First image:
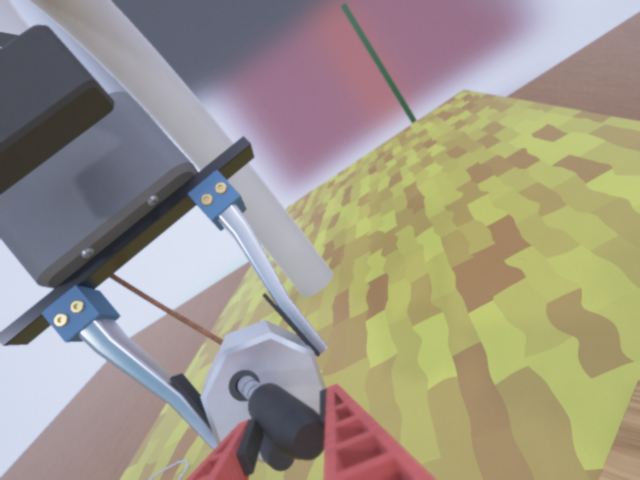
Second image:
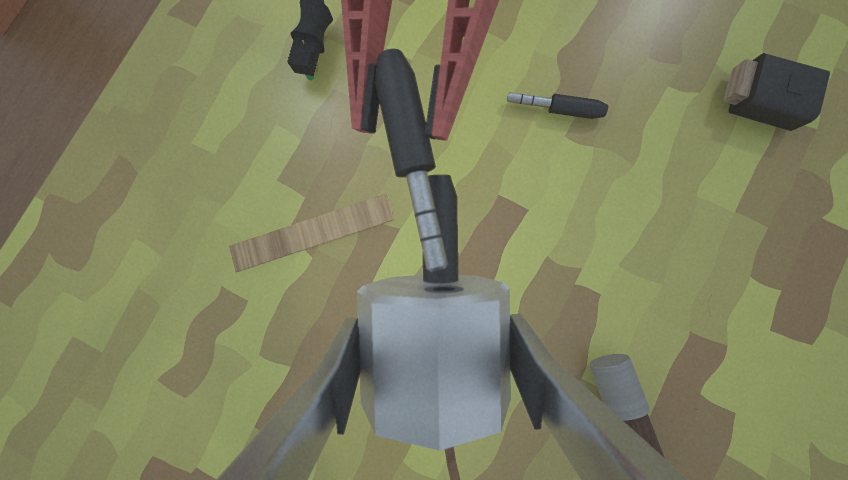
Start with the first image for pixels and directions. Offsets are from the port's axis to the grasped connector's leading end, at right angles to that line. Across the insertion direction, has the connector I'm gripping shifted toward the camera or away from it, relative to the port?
It has shifted toward the camera.
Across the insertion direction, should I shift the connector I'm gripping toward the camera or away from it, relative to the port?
I should shift it away from the camera.
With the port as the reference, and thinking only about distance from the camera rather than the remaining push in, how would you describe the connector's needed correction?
Further from the camera
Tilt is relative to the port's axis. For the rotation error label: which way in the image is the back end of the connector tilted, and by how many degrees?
Right, 12°
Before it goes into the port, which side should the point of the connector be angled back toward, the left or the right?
It should be angled back toward the right.
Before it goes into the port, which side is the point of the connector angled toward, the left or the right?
It's angled toward the left.
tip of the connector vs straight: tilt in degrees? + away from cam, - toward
+3°
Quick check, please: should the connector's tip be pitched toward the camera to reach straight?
Yes
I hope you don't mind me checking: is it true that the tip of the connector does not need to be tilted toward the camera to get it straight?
No
